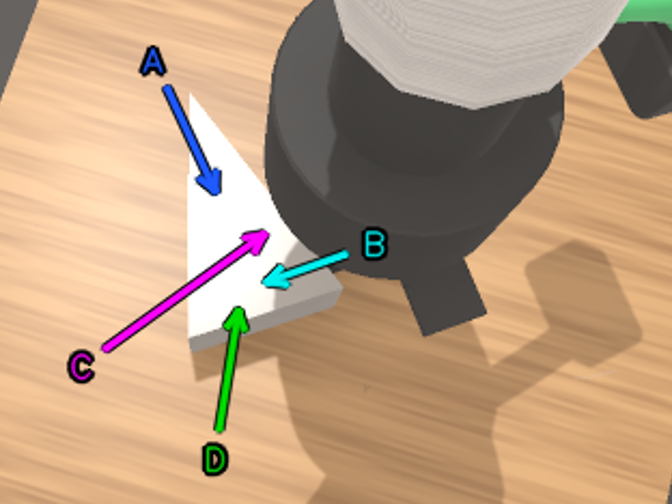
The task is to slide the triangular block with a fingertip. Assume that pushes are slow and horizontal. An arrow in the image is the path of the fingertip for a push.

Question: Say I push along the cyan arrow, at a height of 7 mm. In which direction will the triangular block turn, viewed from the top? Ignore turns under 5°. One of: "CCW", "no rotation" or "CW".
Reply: CW
